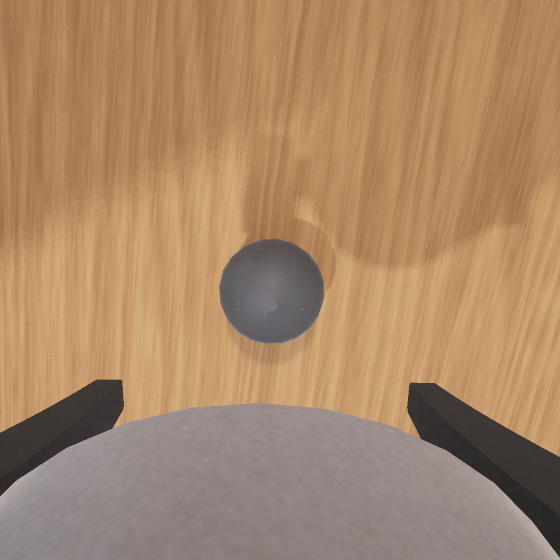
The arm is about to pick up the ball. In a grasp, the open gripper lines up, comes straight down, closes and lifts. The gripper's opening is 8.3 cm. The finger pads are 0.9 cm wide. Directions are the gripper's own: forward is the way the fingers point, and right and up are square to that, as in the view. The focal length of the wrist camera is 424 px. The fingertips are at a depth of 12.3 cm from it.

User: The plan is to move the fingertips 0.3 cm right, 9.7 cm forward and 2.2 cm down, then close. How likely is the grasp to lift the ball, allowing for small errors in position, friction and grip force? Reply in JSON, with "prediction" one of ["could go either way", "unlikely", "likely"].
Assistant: {"prediction": "unlikely"}

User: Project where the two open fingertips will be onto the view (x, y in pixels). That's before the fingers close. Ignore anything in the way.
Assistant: (194, 341) and (352, 343)

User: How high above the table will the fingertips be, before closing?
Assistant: 3.5 cm
